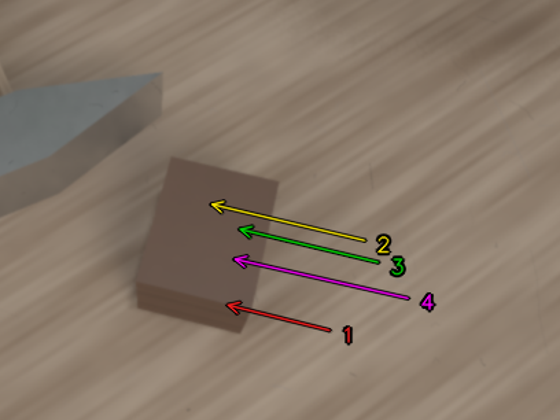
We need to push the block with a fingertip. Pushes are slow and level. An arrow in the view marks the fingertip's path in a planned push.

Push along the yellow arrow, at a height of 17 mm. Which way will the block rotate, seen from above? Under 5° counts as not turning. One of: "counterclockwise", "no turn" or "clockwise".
counterclockwise
